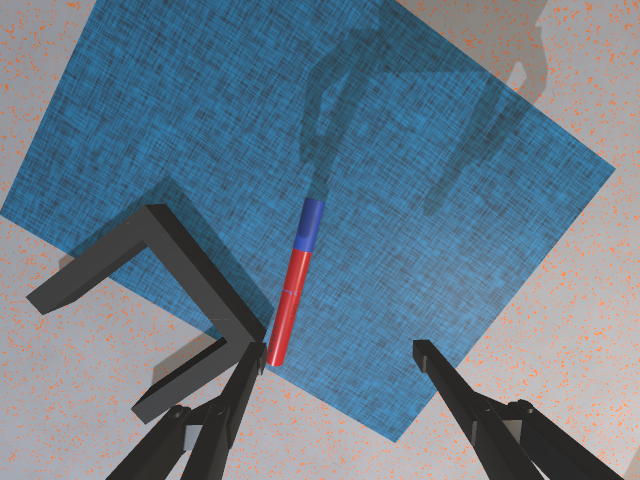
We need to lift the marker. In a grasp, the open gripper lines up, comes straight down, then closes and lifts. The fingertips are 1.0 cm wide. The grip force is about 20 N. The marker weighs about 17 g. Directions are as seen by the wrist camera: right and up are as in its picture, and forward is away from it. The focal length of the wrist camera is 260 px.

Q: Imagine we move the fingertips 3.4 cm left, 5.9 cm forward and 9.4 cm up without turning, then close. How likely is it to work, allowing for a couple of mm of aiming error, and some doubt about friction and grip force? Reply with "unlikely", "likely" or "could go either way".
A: could go either way

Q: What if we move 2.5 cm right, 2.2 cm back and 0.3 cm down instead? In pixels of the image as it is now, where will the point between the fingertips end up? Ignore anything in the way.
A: (396, 374)

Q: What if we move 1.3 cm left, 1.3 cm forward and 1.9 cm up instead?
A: (315, 308)

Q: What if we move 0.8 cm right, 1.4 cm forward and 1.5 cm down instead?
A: (352, 364)
